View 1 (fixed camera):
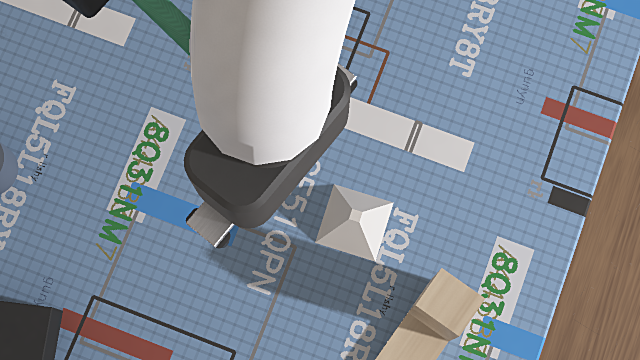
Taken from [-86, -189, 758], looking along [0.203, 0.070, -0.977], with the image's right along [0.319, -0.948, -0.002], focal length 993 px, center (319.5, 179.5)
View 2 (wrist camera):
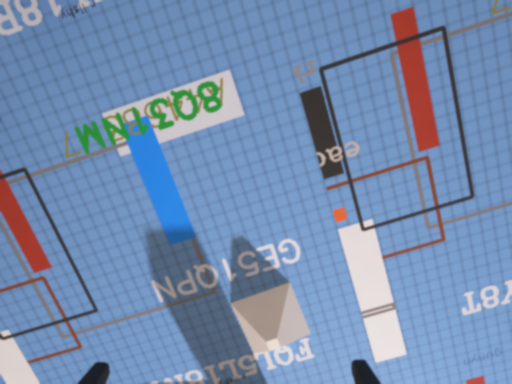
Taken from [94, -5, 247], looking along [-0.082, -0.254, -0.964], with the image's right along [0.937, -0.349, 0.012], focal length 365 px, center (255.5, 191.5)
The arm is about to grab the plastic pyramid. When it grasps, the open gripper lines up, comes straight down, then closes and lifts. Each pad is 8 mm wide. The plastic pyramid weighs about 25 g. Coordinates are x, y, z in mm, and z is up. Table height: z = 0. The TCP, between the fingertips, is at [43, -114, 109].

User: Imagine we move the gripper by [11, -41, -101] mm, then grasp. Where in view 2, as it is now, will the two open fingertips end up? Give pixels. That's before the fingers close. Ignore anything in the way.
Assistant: [198, 306] and [344, 305]

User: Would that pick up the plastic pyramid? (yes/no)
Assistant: no

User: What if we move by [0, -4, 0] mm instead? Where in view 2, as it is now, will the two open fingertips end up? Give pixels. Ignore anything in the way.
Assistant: [113, 374] and [353, 372]

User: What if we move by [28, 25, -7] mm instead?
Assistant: [147, 293] and [391, 291]

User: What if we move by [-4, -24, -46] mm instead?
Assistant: [151, 343] and [335, 341]
